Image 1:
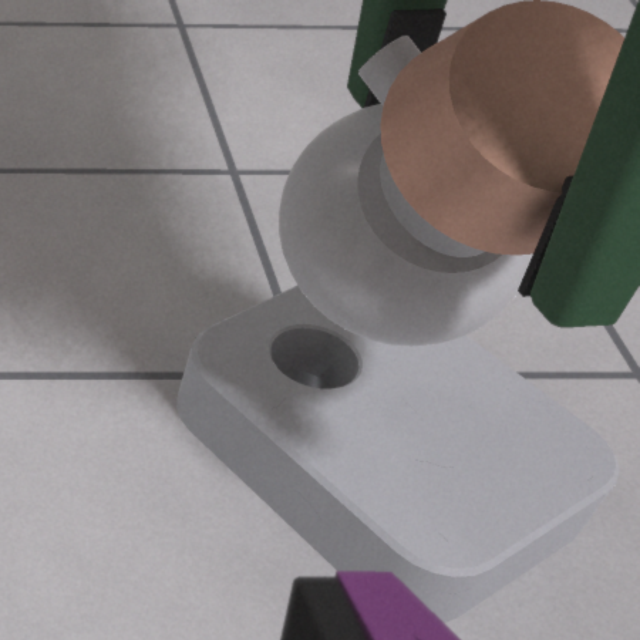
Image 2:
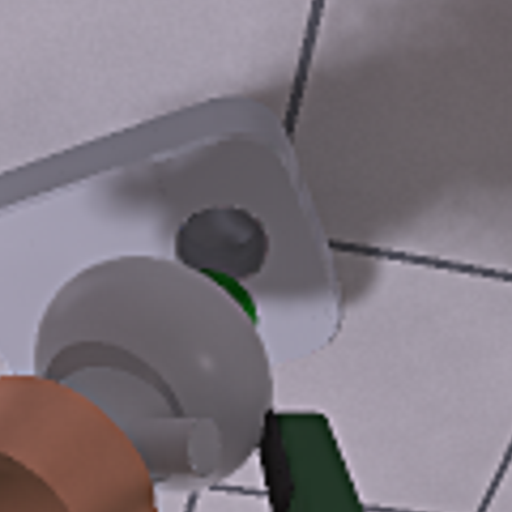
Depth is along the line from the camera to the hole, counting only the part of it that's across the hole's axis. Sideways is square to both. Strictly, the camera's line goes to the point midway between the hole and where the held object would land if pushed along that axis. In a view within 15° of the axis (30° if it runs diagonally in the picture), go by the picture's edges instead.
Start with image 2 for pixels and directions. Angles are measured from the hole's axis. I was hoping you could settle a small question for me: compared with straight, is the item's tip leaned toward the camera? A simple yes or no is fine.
No
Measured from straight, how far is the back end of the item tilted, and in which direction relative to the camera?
6°, toward the camera
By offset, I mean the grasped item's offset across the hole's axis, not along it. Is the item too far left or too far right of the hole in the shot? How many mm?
Left, 1.1 mm
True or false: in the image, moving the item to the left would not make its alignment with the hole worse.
False
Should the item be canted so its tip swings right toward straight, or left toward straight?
Left
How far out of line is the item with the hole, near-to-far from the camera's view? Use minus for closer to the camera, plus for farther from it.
-1.0 mm
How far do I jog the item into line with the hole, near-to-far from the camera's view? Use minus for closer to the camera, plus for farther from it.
+1.0 mm
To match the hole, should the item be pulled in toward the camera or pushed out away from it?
Pushed out
